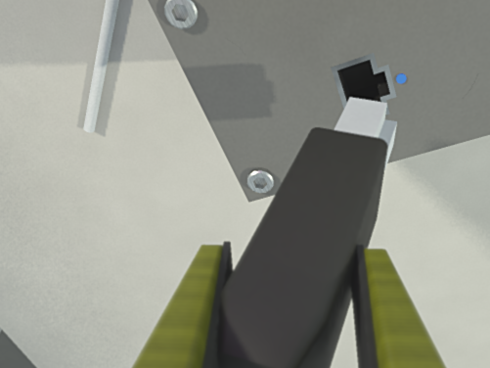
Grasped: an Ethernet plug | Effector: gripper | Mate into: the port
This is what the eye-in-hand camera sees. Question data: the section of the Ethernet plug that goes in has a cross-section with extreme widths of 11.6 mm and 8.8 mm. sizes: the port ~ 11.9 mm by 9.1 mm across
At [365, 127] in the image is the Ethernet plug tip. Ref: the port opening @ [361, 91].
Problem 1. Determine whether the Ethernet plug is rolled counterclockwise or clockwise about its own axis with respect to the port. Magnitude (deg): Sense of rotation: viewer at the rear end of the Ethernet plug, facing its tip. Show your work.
Across its tip, its midline runs from [342, 123] to [389, 131]
Matched to the port, that would run from [343, 131] to [388, 124]
So it's rolled about 21° clockwise
=> 21° clockwise

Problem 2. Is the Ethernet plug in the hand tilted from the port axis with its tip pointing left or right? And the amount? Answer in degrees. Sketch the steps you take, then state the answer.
Tip at [365, 127]
50 mm back along its center line: [272, 351]
If it were straight, that would be at [399, 345]
The difference has a component of 129.6 px left
At about 8.88 px/mm, that's 129.6 / 8.88 = 14.6 mm
Its rear end leans asin(14.6 / 50) = 17° that way, so its tip points right
=> 17° right

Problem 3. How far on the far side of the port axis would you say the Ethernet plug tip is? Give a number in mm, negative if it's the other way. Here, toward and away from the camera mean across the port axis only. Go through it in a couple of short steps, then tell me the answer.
Tip at [365, 127], port at [361, 91]
Gap along the axis ≈ 17.1 mm
Pushed straight in, it lands at [359, 89]
Its miss has a component of 1.6 px closer to the camera
Scale that way ≈ 4.5 px/mm
Offset = 1.6 / 4.5 = 0.4 mm
=> -0.4

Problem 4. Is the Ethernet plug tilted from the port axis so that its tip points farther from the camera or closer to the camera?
Closer
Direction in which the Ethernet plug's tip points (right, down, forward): [0.33, -0.66, 0.67]
